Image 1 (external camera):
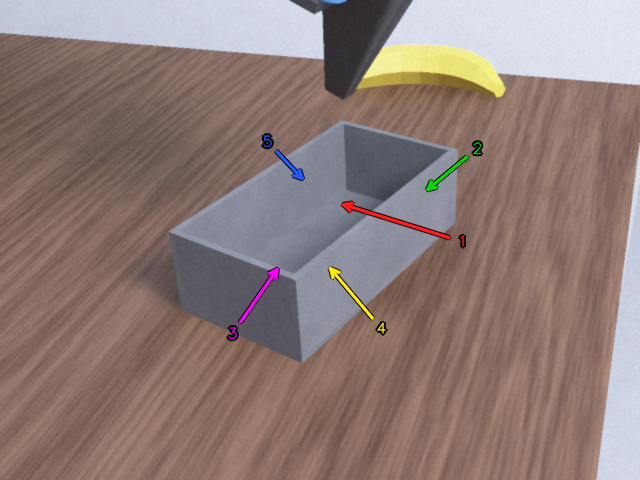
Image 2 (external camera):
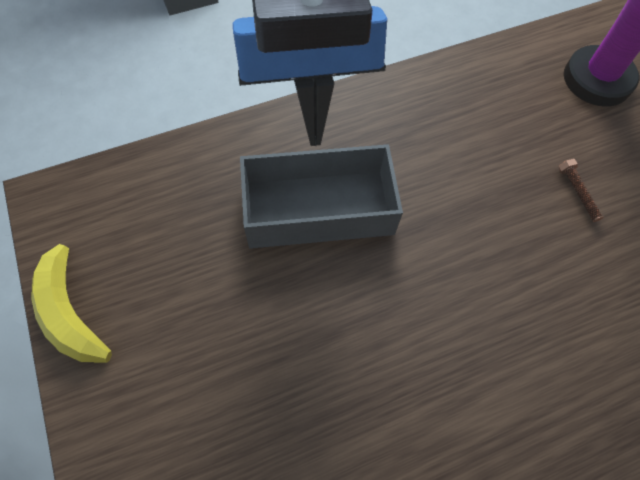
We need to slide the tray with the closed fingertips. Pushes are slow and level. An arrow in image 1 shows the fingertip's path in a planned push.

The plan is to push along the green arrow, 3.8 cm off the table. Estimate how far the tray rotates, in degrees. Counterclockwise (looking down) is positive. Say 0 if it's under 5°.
-10
